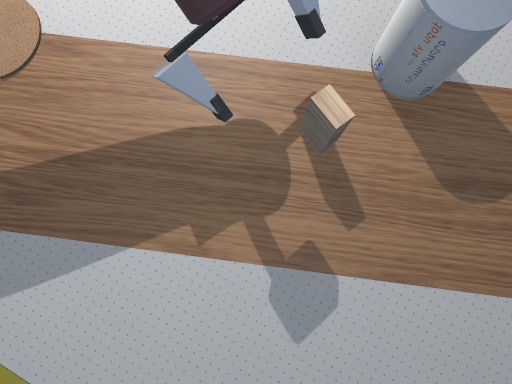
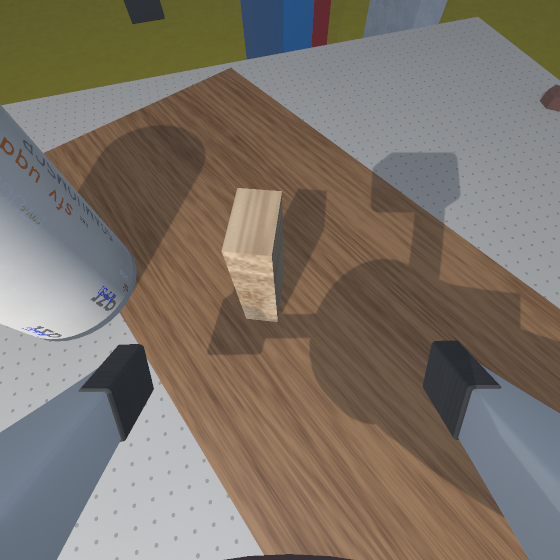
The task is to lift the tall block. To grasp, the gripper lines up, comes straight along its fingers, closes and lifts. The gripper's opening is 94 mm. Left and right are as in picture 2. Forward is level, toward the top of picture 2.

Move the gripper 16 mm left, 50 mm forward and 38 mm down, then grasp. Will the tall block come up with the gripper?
Yes
